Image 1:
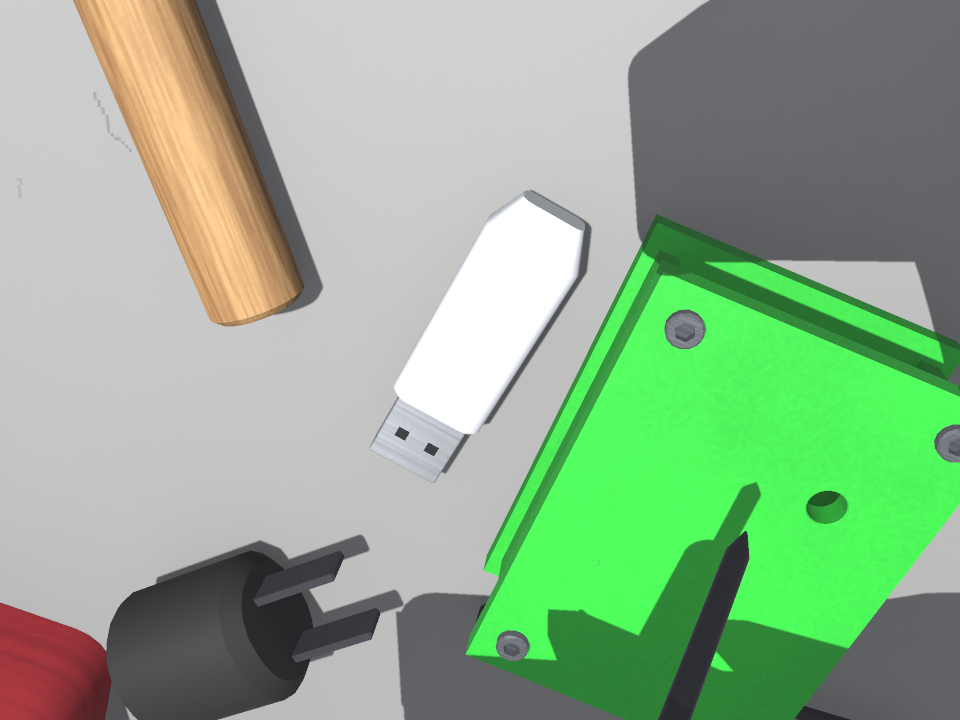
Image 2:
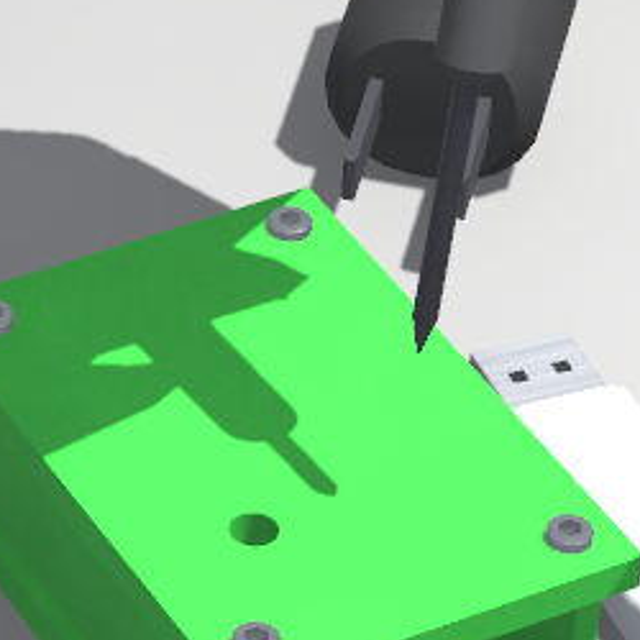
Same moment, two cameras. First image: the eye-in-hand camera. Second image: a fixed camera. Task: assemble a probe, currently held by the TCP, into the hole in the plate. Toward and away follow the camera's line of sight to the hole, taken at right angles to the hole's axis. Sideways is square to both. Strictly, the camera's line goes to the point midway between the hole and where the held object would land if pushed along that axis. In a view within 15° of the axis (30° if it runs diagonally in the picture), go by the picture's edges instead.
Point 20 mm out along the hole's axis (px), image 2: (264, 377)
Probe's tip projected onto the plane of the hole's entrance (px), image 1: (727, 442)

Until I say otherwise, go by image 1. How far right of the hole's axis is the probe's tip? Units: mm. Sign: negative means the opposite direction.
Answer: -10

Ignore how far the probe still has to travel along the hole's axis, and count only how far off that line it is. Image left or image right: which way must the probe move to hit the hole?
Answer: Image right
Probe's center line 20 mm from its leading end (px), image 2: (452, 165)
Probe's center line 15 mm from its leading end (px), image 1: (709, 628)
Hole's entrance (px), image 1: (827, 508)
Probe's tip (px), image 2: (418, 353)
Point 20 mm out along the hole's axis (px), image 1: (862, 609)
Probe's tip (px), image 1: (745, 532)
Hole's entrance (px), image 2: (253, 528)
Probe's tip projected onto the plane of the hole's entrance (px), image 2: (404, 501)
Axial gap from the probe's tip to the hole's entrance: 20 mm

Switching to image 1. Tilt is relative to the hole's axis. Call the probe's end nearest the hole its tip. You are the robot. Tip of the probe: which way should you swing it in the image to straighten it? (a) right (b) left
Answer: b

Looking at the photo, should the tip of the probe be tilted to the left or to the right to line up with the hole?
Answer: To the left.

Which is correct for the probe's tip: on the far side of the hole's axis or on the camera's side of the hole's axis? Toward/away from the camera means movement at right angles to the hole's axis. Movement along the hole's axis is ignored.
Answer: Camera's side

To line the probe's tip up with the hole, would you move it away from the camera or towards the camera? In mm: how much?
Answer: 13 mm away
